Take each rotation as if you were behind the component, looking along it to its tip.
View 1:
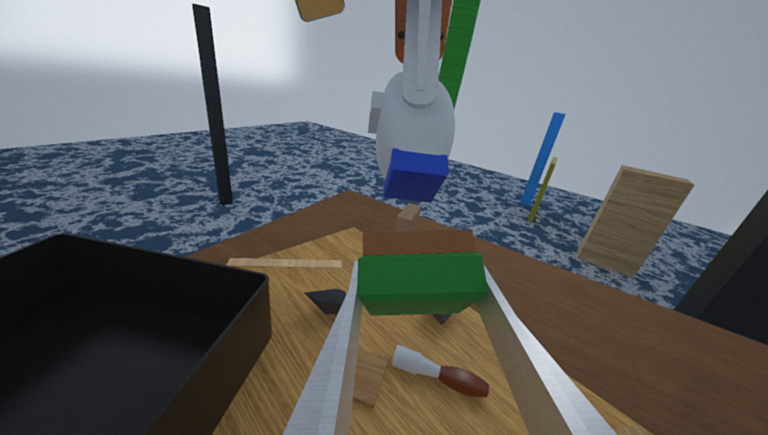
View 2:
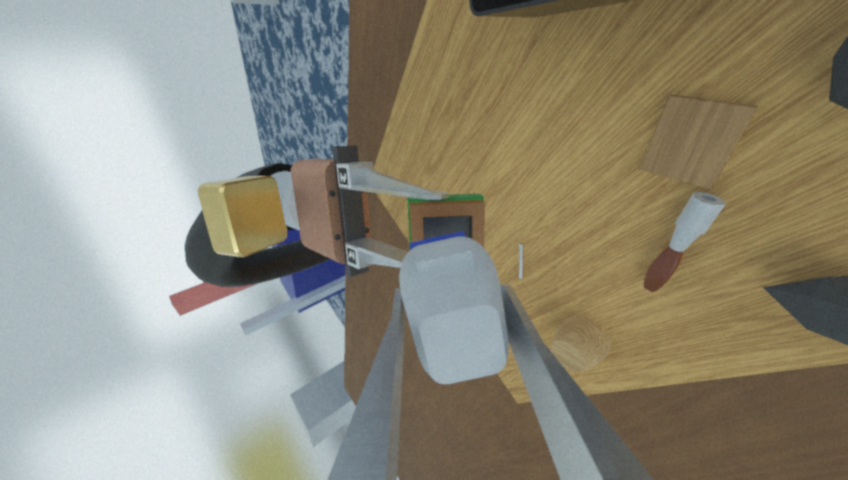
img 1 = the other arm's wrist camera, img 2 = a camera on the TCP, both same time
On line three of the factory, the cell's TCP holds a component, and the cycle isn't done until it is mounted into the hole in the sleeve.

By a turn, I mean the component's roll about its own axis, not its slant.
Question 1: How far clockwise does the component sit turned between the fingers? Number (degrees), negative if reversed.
-10
